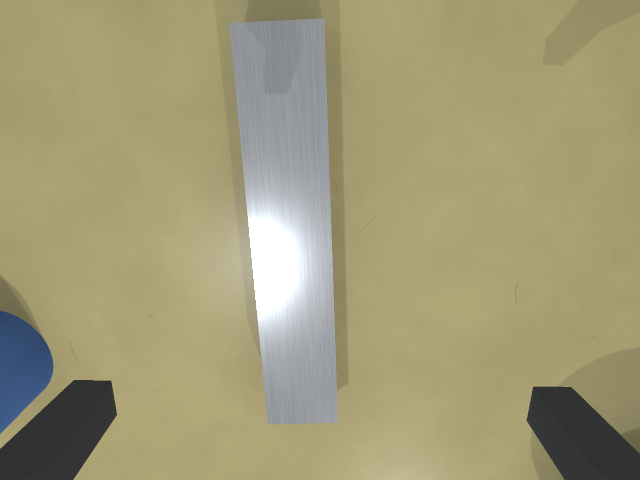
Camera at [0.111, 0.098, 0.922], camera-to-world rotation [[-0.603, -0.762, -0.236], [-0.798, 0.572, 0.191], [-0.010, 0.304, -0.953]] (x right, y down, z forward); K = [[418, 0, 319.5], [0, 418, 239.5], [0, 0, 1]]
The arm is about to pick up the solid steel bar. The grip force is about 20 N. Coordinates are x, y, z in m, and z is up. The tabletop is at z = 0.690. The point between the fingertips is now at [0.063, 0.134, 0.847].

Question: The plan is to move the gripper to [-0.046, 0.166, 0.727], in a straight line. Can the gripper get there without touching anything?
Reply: Yes.

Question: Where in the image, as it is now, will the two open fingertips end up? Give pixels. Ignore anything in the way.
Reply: [315, 415] and [474, 417]

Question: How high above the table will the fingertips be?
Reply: 0.037 m
